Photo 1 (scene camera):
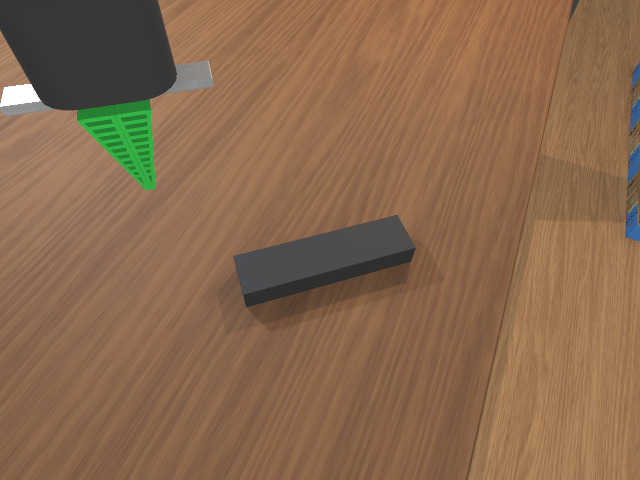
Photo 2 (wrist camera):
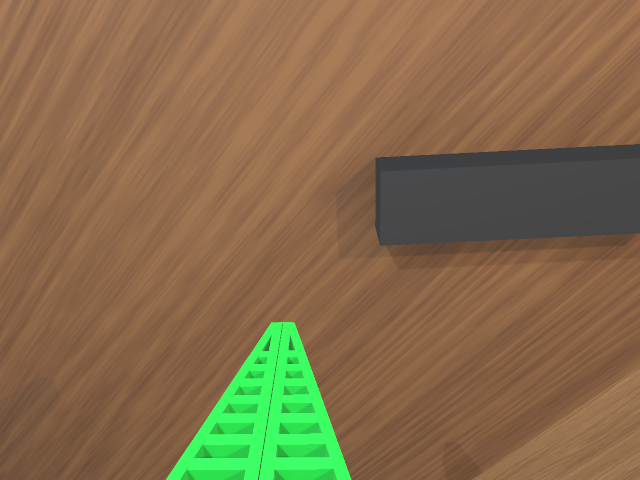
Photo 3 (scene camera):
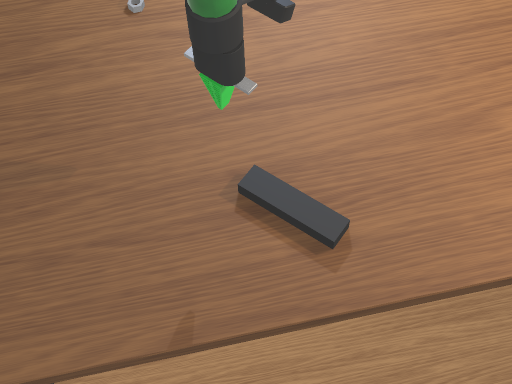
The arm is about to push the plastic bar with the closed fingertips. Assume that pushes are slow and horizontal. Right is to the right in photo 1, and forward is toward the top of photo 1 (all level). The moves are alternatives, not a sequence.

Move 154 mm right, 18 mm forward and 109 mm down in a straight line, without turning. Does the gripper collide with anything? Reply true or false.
false

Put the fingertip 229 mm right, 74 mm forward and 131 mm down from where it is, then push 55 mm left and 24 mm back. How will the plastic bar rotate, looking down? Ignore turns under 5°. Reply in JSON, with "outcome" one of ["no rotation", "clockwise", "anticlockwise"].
{"outcome": "no rotation"}

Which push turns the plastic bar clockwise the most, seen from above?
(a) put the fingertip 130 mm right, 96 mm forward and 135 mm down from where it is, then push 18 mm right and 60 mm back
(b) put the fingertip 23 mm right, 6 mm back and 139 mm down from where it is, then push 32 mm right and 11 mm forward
(a)

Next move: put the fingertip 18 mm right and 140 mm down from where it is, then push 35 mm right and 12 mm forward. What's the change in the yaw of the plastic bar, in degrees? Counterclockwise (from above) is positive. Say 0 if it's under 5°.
0

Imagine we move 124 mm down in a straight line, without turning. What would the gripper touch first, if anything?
Nothing

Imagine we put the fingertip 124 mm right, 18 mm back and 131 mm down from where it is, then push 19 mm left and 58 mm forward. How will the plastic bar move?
It slides, and turns clockwise by about 30° (seen from above).

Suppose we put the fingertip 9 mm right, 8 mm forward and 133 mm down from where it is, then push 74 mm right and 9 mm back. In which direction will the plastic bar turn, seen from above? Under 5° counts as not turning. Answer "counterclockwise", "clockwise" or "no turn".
counterclockwise

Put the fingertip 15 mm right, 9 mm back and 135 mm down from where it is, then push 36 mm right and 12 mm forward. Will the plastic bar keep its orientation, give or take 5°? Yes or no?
Yes

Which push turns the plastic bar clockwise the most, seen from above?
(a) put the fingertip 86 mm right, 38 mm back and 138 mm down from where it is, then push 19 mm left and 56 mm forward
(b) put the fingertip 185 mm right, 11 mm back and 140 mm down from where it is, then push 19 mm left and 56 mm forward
(a)

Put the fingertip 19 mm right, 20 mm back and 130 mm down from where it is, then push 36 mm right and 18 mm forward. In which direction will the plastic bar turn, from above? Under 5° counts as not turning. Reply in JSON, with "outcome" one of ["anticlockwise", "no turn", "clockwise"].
{"outcome": "no turn"}
